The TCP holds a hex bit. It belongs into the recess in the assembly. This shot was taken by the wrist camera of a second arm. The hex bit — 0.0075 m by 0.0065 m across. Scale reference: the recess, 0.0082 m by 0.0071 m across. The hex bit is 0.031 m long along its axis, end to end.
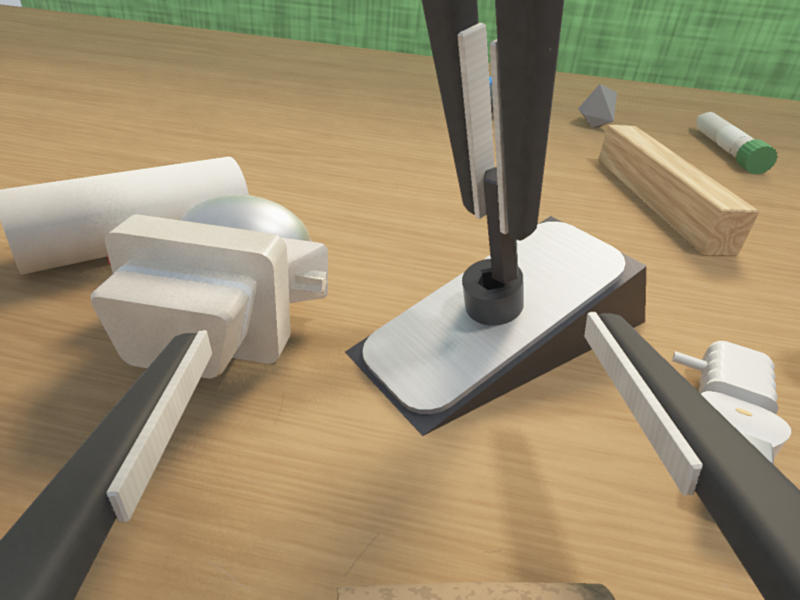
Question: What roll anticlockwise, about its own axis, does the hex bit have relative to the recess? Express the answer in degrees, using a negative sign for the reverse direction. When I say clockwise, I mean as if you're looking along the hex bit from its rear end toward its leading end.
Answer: 11

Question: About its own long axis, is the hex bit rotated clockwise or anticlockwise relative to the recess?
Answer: anticlockwise

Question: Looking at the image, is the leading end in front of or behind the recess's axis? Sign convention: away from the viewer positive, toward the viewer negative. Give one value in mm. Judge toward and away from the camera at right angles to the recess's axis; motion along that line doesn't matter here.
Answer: -1.4

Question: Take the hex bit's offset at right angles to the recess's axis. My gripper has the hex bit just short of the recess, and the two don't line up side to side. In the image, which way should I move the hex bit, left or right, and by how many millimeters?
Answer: Left, 3.5 mm

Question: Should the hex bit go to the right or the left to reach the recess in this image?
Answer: The left
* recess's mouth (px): [492, 278]
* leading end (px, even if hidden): [505, 274]
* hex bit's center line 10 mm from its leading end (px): [503, 246]
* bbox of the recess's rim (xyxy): [478, 268, 506, 288]
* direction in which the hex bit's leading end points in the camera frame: [0.19, 0.69, 0.70]
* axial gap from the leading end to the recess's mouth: 2.3 mm
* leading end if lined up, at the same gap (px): [491, 272]
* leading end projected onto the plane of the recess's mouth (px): [505, 280]
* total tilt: 1°
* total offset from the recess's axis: 3.8 mm
